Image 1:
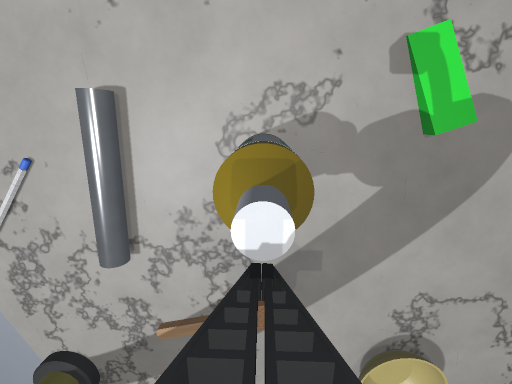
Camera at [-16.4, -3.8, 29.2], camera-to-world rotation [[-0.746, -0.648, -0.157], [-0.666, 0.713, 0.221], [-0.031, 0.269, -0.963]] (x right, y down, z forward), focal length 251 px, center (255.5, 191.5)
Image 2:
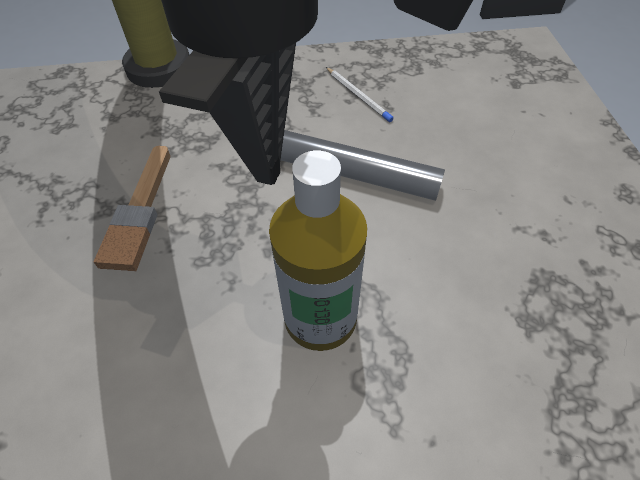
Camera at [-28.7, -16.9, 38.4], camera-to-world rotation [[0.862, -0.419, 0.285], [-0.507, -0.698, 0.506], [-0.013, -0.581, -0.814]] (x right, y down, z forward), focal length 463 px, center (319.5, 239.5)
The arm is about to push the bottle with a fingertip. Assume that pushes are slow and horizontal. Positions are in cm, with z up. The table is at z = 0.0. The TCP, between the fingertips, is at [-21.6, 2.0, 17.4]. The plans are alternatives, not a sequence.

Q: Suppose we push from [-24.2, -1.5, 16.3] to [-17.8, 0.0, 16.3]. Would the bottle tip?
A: Yes

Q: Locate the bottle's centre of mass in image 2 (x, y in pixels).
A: [319, 271]

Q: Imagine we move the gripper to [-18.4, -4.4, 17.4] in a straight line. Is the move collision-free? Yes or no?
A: No

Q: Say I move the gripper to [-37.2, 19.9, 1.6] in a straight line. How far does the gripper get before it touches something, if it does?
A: All the way

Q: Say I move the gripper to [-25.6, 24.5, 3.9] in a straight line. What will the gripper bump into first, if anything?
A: Nothing
